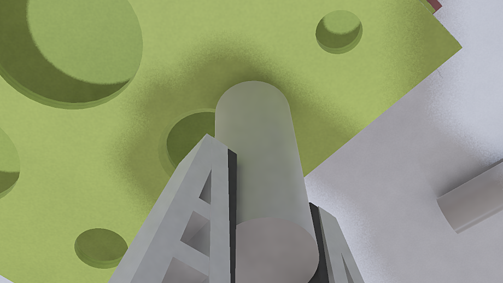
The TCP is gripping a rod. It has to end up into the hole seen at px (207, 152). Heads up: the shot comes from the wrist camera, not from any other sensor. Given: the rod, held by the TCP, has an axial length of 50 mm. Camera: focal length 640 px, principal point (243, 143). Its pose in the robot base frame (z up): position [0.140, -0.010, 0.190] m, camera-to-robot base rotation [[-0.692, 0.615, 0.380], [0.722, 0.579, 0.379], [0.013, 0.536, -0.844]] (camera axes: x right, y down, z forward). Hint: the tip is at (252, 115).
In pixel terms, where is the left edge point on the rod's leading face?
(215, 114)
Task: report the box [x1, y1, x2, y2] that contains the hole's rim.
[165, 115, 249, 186]
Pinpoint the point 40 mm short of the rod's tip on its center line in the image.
(262, 222)
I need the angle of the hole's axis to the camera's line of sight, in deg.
33°
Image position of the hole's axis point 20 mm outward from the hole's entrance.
(204, 202)
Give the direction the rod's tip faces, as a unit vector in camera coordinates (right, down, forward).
[-0.03, -0.51, 0.86]
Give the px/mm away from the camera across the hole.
3.5
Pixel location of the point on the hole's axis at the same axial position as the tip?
(207, 159)
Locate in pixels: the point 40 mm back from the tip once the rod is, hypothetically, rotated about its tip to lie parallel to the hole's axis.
(258, 229)
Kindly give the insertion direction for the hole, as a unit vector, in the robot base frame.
[0.00, 0.00, -1.00]
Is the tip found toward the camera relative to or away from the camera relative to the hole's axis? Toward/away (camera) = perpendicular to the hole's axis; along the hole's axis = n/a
toward
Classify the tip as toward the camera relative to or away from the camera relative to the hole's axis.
toward
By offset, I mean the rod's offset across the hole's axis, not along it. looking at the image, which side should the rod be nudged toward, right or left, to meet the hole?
left
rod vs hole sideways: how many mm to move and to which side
10.4 mm, left
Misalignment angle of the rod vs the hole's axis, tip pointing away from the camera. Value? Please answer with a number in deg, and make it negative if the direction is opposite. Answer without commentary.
2
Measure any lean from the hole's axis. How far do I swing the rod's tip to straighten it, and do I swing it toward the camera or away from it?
2°, toward the camera
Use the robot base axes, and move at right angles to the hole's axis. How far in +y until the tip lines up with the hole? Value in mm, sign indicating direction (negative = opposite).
0.7
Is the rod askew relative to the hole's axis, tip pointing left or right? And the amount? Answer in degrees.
left, 1°
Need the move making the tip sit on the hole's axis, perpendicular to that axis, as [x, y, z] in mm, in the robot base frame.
[16.1, 0.7, 0.0]
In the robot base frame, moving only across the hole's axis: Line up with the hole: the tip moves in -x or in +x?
+x
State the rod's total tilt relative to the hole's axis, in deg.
2°
